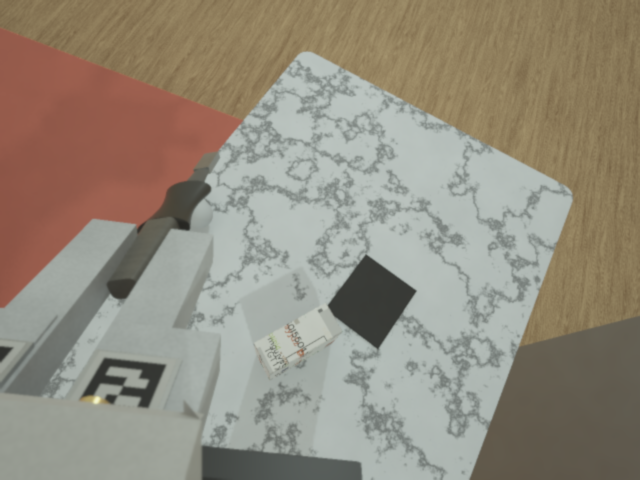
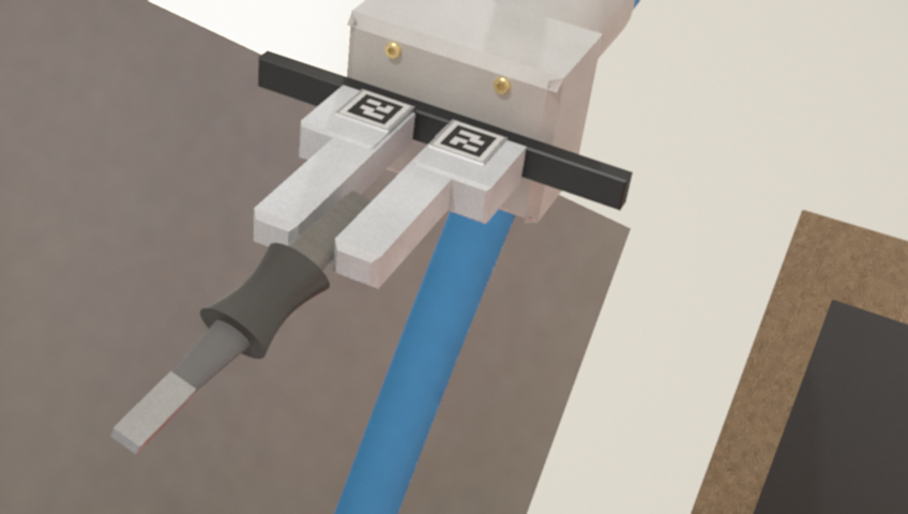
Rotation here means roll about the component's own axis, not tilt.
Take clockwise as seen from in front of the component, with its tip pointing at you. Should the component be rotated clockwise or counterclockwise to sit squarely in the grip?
counterclockwise
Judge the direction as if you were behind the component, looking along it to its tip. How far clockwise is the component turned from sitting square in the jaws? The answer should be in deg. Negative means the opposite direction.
-18
